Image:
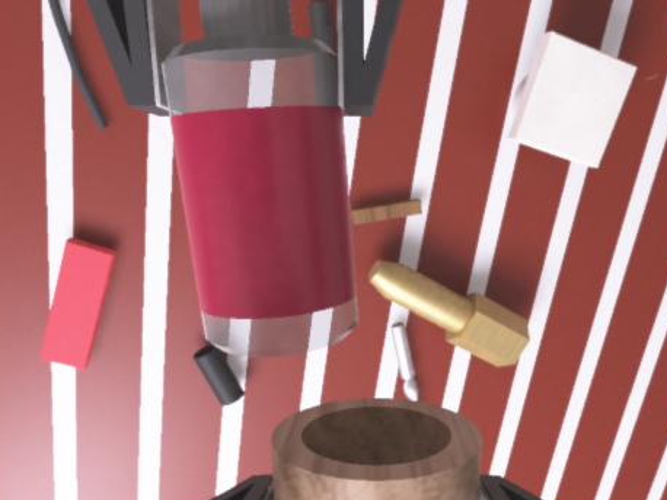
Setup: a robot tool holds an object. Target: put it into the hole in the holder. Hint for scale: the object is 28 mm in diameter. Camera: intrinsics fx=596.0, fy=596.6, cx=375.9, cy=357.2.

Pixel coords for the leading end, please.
(284, 336)
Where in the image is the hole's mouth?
(376, 432)
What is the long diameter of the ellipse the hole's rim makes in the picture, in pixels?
151 px
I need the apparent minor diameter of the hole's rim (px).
59 px
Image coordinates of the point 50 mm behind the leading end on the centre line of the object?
(248, 34)
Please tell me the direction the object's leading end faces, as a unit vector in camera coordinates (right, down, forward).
[0.06, 0.94, 0.33]
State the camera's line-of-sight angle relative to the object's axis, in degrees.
73.8°
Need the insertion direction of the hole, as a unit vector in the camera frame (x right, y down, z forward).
[0.00, 0.96, 0.27]
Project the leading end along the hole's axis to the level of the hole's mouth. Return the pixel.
(288, 435)
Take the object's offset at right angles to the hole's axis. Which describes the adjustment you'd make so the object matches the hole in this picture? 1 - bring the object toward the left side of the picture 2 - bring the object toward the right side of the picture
2
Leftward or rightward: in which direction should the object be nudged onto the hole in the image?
Rightward
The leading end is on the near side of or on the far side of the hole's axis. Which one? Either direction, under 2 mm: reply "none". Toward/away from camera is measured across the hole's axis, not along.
none
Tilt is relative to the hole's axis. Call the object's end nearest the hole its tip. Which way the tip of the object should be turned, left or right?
It should be turned to the left.
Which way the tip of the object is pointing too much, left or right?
It points too much to the right.
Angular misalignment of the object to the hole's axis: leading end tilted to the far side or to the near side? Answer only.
Far side
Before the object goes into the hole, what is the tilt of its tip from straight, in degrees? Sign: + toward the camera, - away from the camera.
-3.3°
